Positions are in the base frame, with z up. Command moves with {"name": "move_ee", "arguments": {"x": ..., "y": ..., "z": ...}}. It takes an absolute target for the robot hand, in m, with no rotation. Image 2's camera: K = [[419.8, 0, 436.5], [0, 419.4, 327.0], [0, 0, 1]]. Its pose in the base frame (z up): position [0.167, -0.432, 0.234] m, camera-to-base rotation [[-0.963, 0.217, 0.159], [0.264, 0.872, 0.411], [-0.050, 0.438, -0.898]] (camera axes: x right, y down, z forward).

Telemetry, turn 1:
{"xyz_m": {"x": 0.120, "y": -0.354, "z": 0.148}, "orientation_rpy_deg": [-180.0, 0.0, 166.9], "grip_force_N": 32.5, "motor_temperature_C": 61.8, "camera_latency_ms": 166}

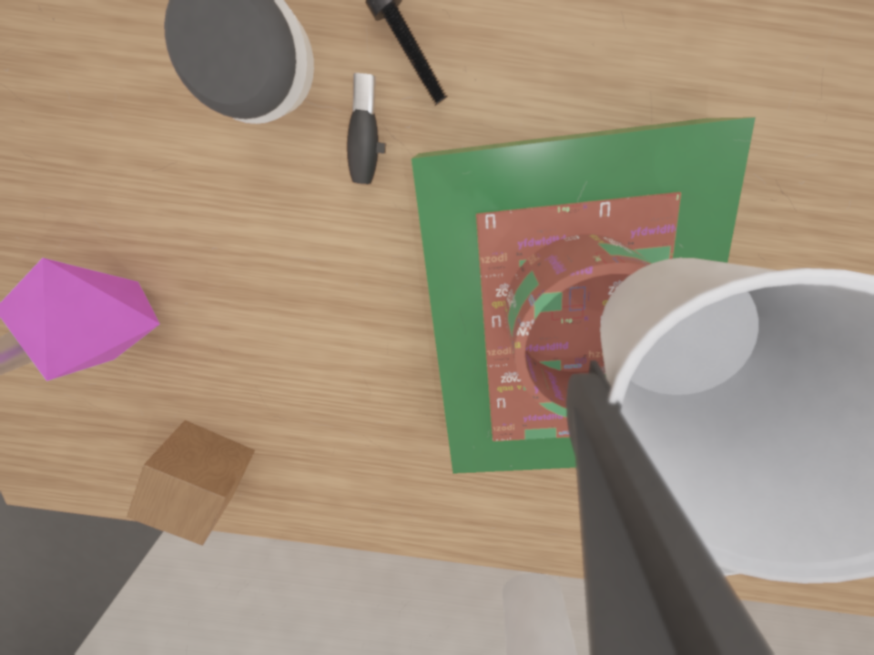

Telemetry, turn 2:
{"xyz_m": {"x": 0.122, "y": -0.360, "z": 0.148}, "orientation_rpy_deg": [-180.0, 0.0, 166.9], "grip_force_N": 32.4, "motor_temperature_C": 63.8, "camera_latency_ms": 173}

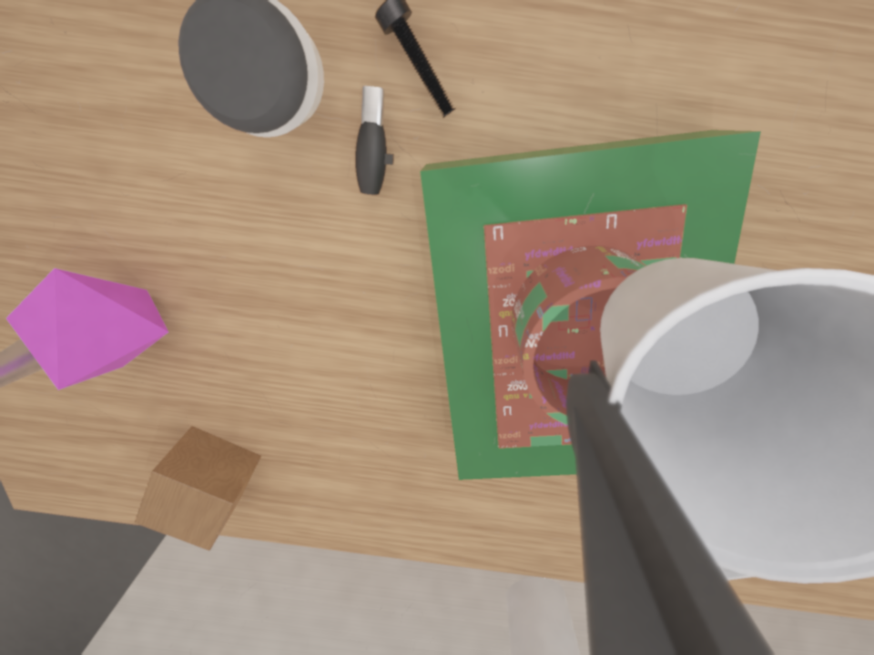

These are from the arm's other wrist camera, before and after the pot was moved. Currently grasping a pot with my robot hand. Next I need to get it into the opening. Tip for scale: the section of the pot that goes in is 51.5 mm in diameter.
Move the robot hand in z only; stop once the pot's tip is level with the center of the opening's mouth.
{"name": "move_ee", "arguments": {"x": 0.122, "y": -0.360, "z": 0.139}}
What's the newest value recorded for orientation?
[-180.0, 0.0, 166.9]
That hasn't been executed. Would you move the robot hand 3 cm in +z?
{"name": "move_ee", "arguments": {"x": 0.122, "y": -0.360, "z": 0.178}}
